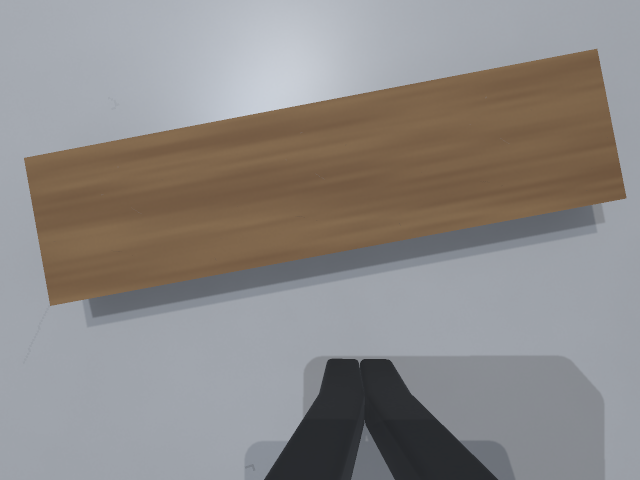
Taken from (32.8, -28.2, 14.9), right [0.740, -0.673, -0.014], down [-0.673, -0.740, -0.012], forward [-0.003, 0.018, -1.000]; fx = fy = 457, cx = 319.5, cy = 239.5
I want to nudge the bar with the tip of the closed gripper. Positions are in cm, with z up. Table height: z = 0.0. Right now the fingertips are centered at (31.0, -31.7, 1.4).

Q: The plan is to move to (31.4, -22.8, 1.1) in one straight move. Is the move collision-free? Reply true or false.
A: false
